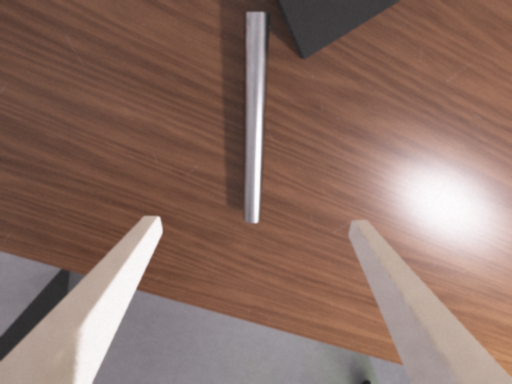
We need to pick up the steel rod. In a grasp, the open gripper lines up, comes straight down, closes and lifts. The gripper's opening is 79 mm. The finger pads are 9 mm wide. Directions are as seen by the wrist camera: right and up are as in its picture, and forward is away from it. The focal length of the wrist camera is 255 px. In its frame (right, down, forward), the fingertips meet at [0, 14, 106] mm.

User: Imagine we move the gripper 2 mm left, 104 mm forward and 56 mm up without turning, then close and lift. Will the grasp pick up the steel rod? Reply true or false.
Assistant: false

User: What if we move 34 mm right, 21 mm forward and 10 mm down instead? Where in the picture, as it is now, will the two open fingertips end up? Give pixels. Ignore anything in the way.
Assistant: [244, 237] and [402, 240]

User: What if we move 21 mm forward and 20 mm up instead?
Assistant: [177, 178] and [335, 181]
